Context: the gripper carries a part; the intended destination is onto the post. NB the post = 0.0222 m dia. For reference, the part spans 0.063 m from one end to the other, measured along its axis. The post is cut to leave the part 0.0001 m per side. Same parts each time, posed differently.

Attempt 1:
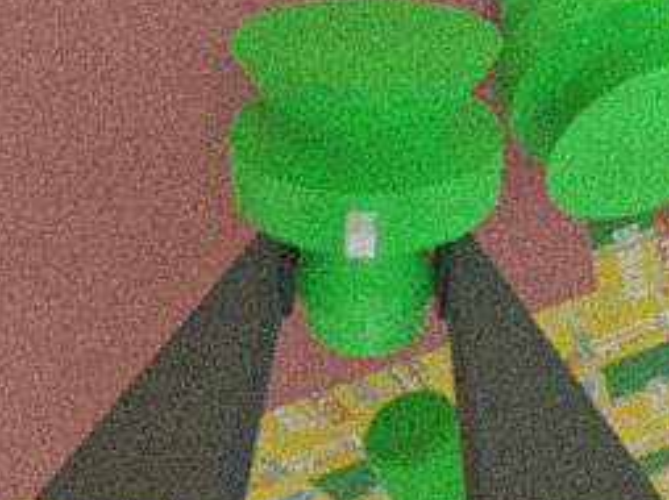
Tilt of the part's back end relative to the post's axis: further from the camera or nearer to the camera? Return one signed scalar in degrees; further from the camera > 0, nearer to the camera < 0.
-10
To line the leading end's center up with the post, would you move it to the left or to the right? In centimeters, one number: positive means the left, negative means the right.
0.3
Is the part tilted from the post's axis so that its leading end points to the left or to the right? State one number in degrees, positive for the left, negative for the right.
21
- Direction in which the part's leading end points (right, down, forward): [0.00, 0.91, 0.41]
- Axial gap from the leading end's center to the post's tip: 2.5 cm

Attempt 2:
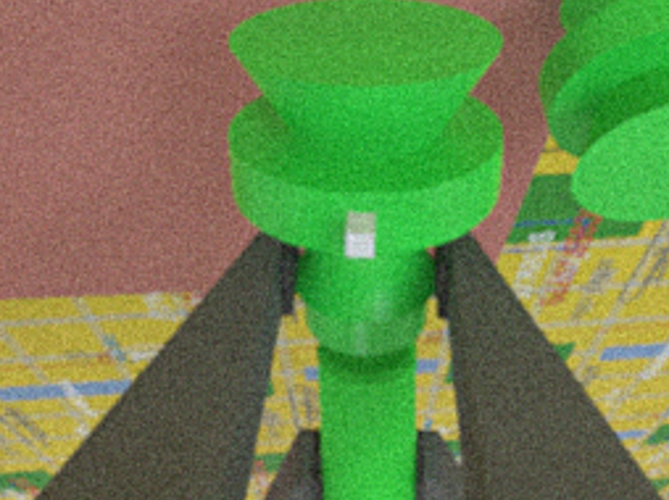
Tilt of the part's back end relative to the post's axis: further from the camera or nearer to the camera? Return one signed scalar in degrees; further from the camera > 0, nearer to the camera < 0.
1
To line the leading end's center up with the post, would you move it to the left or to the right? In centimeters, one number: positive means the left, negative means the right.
0.0
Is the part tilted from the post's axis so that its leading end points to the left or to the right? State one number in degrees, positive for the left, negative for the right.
1
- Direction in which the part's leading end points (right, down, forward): [0.00, 0.91, 0.41]
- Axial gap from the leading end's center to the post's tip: 0.8 cm

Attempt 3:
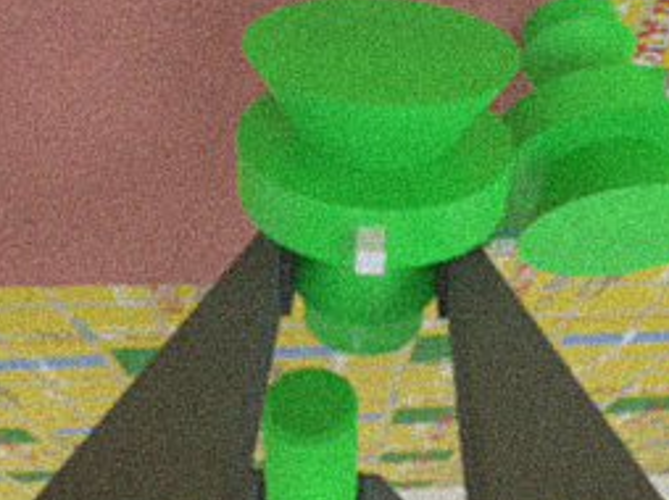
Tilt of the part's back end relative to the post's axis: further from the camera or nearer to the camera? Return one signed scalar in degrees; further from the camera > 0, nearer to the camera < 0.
2
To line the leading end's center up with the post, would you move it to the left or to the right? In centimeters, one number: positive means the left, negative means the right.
1.2
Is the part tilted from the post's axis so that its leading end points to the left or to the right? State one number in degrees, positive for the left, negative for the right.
2
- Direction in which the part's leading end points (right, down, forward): [-0.06, 0.88, 0.47]
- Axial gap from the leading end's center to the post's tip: 2.3 cm

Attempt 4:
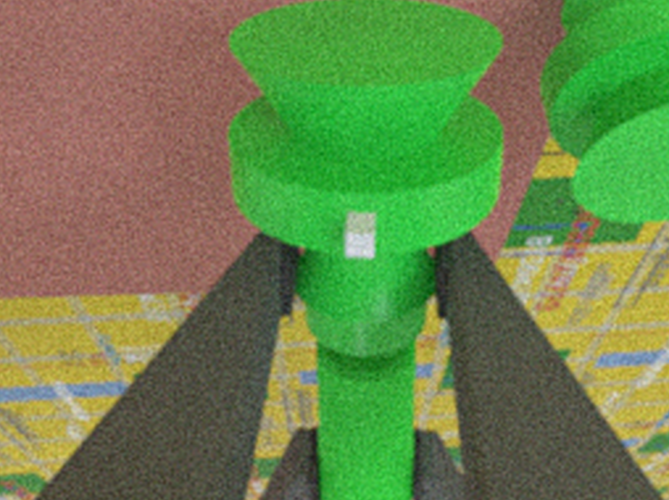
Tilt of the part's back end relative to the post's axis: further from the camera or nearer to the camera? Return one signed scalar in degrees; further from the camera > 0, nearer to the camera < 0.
0
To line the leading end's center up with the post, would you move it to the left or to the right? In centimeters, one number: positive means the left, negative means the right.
0.0
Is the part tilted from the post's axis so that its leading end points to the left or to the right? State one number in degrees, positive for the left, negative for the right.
0
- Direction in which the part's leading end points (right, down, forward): [0.00, 0.91, 0.41]
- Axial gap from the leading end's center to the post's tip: 0.7 cm
